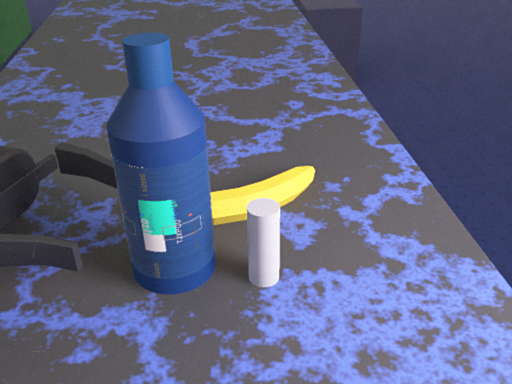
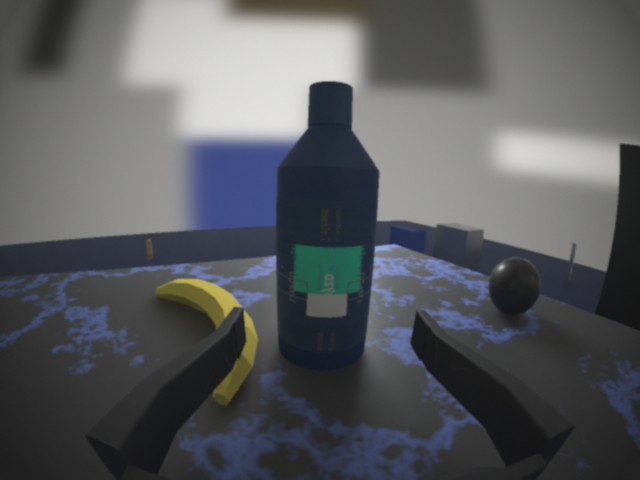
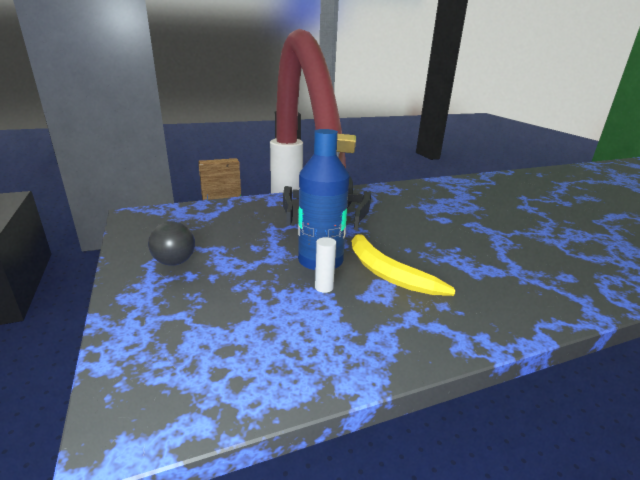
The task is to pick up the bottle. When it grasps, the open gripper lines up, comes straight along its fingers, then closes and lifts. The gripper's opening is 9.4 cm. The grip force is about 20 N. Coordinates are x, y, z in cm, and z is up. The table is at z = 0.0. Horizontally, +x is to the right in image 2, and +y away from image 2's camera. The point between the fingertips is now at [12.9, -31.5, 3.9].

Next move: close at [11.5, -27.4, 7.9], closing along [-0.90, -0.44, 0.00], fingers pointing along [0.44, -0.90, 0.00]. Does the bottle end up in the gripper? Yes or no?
Yes
